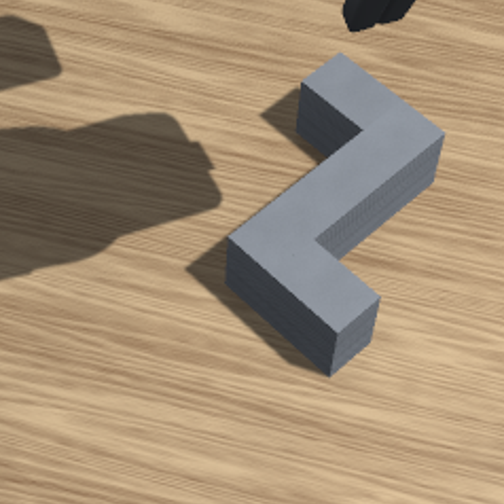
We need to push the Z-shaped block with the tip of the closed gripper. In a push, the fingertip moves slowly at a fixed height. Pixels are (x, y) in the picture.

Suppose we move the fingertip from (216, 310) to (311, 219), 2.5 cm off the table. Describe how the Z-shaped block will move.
It slides along with almost no turn.
